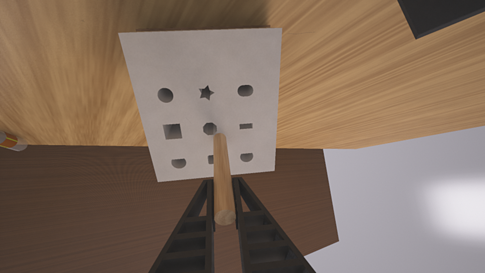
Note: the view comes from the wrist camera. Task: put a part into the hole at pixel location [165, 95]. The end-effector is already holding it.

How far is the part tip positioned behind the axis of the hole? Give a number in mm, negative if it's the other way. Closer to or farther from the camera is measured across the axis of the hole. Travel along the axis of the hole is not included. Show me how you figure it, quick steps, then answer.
Tip at (219, 138), hole at (165, 95)
Gap along the axis ≈ 0.2 mm
Pushed straight in, it lands at (219, 138)
Its miss has a component of 30.7 px away from the viewer
Scale that way ≈ 1.69 px/mm
Offset = 30.7 / 1.69 = 18.2 mm
So: 18.2
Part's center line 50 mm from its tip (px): (224, 200)
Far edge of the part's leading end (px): (218, 144)
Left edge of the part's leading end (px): (213, 137)
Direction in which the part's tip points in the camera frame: [-0.13, -0.46, 0.88]
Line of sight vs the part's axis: 28°
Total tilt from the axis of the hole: 0°
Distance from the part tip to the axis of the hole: 37.3 mm
